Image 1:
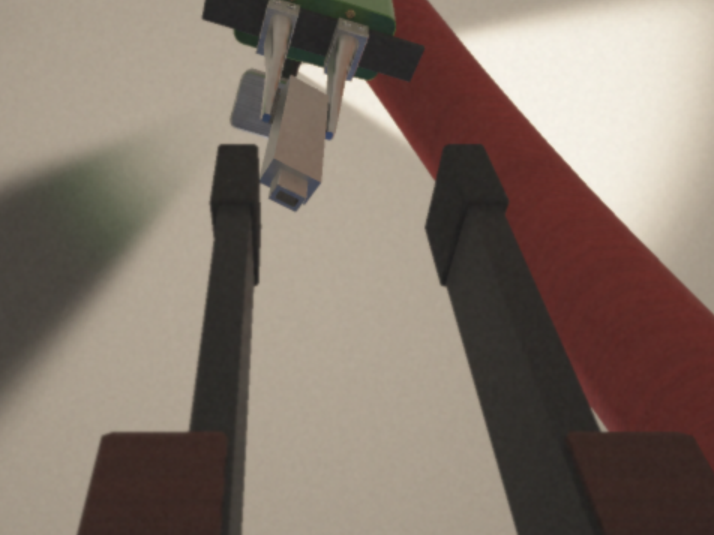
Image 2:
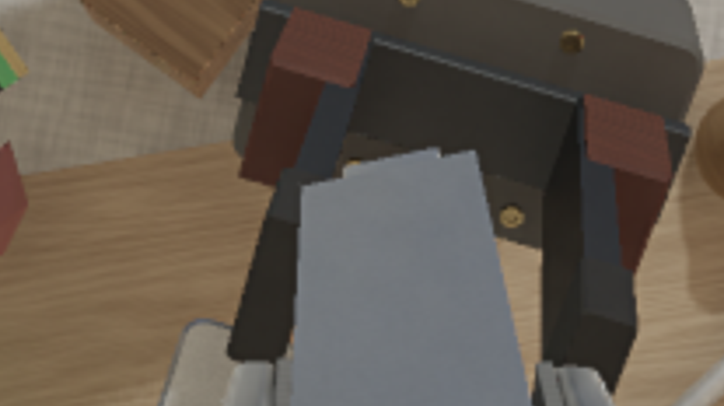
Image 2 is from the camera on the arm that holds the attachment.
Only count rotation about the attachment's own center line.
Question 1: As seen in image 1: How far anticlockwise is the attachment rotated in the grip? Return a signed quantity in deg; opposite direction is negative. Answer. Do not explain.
-13

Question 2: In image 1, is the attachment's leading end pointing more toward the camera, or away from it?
Toward
